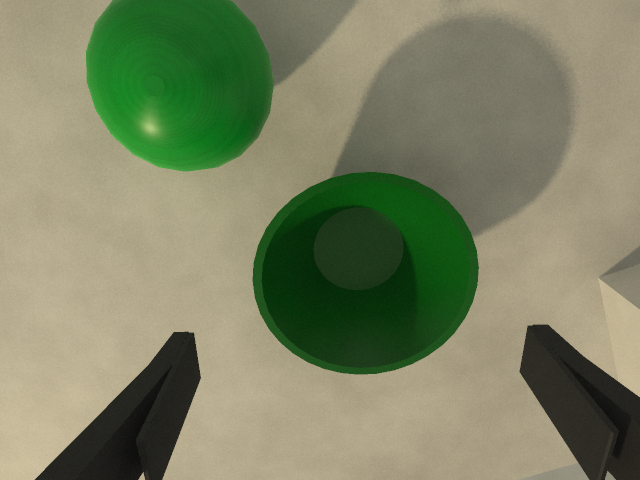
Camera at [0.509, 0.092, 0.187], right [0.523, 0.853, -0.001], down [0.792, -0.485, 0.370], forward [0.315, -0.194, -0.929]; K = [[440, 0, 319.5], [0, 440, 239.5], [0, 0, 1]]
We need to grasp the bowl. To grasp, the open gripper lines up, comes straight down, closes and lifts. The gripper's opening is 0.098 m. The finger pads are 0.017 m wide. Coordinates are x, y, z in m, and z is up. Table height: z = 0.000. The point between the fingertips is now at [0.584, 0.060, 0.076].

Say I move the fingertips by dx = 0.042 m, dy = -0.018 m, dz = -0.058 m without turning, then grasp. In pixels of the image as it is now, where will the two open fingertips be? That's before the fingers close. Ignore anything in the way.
[254, 358] and [466, 354]

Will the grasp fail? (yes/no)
yes
